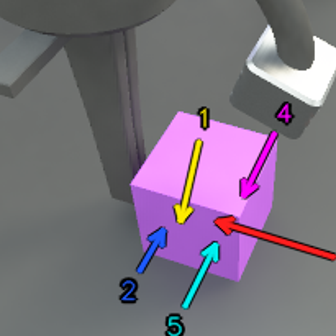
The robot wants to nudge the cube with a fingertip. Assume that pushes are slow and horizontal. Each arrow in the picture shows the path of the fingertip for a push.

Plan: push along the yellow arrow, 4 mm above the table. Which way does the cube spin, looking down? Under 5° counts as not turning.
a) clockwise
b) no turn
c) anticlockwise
c
